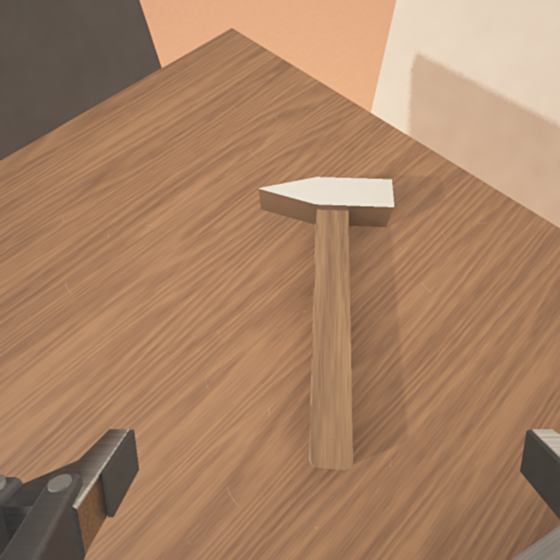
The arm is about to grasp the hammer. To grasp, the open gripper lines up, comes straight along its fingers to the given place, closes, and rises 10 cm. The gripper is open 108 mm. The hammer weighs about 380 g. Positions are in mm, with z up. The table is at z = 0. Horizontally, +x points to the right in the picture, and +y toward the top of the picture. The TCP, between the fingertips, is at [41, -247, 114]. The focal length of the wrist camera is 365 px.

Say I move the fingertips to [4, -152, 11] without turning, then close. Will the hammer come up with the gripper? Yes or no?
No

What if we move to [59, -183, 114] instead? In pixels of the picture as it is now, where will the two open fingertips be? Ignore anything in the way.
[217, 256] and [522, 252]
